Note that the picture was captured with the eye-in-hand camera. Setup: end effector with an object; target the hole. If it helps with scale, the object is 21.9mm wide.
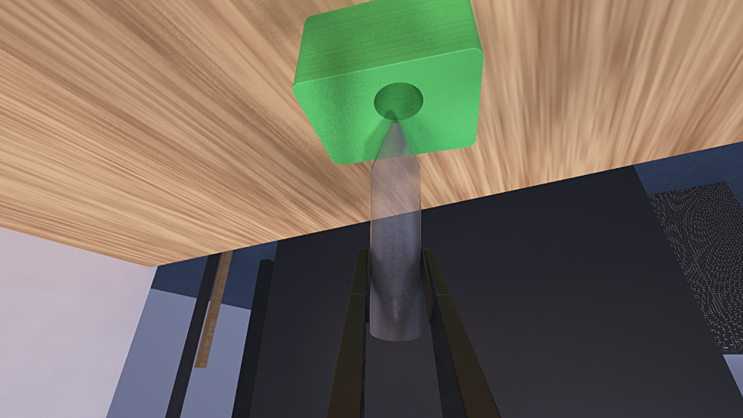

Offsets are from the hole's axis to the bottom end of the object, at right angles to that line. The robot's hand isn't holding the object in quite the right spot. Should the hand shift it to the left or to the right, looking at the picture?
It should shift it to the right.
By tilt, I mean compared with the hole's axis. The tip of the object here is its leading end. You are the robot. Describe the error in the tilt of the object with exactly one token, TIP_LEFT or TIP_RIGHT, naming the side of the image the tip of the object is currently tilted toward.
TIP_RIGHT
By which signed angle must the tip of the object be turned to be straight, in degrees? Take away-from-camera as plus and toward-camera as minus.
+24.7°
